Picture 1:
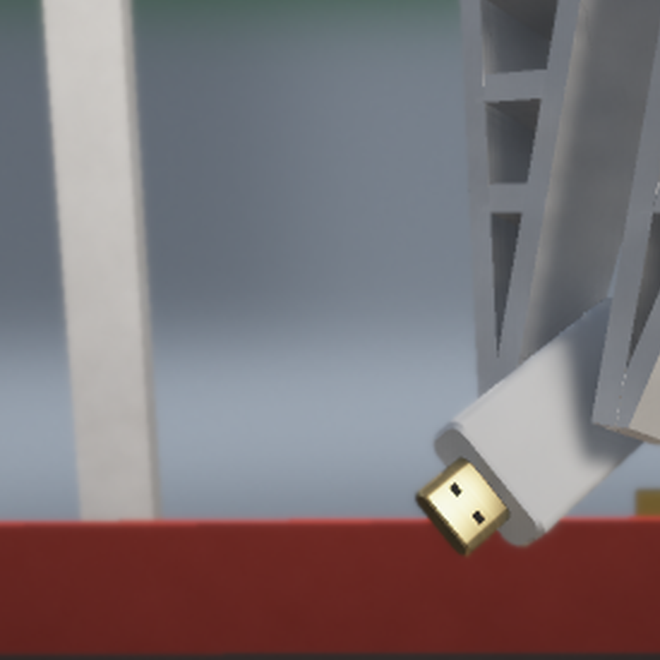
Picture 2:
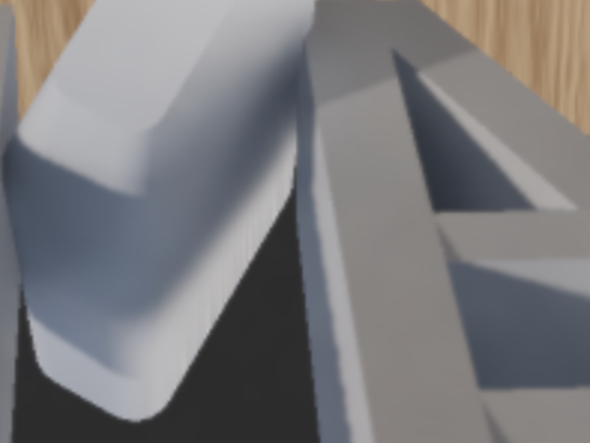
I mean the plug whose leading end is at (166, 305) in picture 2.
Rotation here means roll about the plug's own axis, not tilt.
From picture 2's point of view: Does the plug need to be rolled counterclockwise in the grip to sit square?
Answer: Yes

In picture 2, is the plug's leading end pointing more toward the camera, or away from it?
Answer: Away

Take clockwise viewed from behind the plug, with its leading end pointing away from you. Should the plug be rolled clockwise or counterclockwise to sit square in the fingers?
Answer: Counterclockwise
